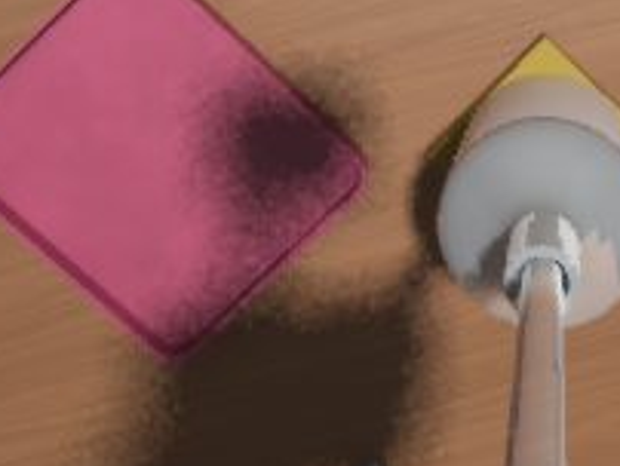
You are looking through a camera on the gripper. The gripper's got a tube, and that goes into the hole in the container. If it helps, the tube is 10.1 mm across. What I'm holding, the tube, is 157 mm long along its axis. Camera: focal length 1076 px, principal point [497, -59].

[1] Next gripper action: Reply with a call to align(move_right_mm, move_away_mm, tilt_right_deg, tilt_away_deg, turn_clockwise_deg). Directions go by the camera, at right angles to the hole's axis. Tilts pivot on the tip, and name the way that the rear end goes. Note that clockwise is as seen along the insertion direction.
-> align(0.1, 1.7, 0, 0, 0)
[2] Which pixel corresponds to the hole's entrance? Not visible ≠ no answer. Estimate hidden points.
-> [542, 283]
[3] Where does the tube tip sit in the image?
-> [542, 277]
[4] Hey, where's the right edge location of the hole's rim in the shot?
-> [569, 285]
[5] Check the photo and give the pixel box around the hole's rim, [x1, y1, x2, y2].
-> [515, 257, 569, 310]
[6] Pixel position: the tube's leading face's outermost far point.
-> [541, 297]
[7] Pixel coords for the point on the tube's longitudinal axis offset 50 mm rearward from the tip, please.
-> [539, 358]
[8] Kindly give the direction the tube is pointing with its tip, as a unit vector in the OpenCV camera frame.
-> [0.05, -0.02, 1.00]
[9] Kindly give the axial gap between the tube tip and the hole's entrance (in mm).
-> 0.1 mm
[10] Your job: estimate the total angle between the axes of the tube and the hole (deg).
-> 0°
